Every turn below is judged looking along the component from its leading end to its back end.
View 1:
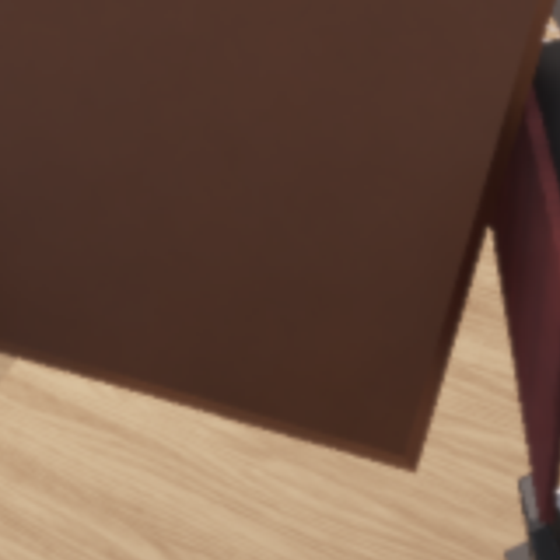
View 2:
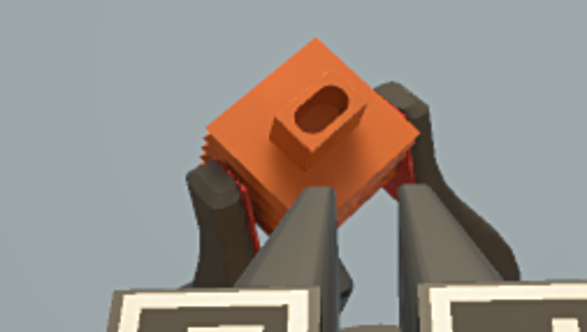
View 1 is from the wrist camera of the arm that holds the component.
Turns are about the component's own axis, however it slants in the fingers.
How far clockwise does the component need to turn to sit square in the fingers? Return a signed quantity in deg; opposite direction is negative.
16
